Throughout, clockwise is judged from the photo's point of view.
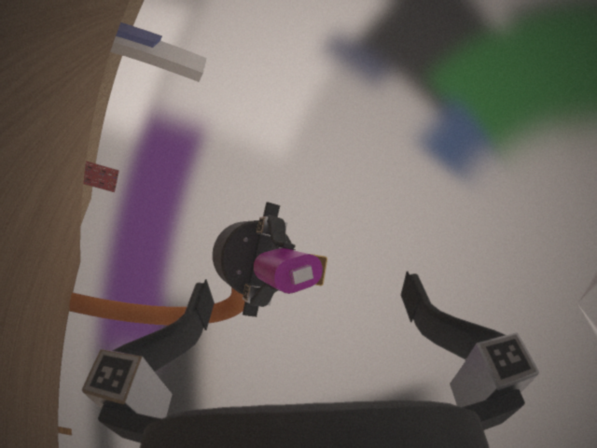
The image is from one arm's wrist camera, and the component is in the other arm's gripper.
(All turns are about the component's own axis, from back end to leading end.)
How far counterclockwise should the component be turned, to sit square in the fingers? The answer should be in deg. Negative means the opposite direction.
-26
